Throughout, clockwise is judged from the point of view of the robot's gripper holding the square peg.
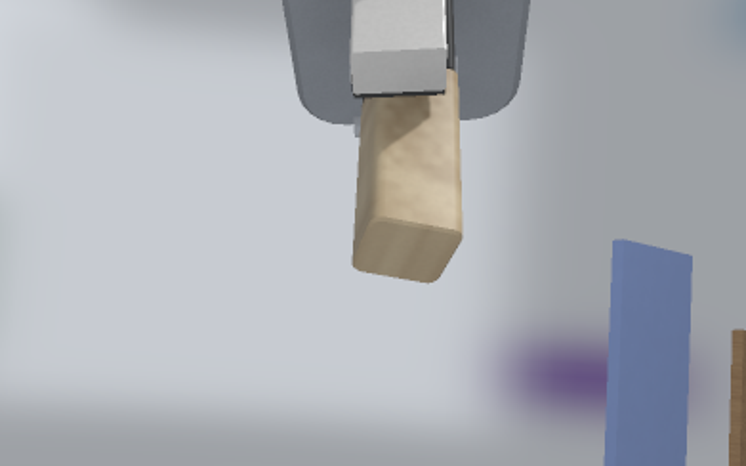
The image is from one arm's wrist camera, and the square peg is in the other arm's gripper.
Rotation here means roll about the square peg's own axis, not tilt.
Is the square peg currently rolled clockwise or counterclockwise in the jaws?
counterclockwise
